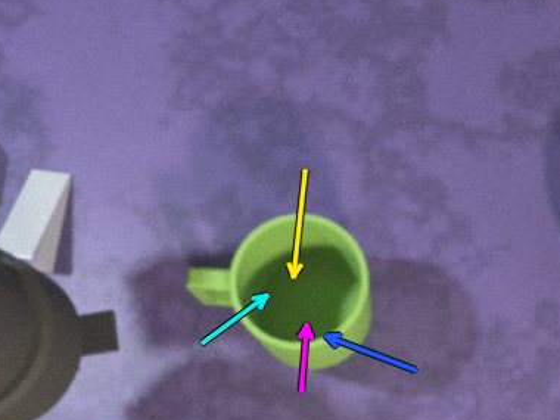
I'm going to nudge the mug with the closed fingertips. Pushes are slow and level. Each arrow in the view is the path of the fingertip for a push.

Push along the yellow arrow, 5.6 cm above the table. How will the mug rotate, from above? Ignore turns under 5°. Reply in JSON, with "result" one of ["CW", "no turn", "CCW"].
{"result": "no turn"}

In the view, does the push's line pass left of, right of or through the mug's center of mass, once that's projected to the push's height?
Through it

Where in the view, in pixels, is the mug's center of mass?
[297, 297]

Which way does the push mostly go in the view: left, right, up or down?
down

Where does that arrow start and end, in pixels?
From [305, 170] to [293, 276]
